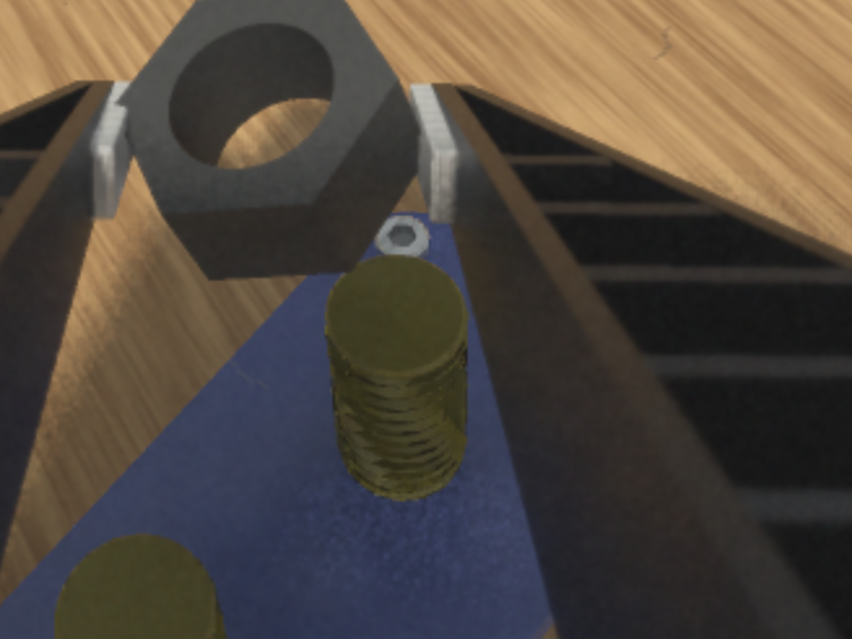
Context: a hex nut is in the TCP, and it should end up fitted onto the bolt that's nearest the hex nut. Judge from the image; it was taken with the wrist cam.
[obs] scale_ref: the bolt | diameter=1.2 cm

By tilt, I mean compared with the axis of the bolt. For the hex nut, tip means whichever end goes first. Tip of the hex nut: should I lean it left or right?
Left.
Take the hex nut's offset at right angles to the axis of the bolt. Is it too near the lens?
No
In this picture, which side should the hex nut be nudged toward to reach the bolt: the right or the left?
It should be nudged toward the right.
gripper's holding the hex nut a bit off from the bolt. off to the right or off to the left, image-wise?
to the left
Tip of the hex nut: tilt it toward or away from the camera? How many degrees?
Toward, 5°
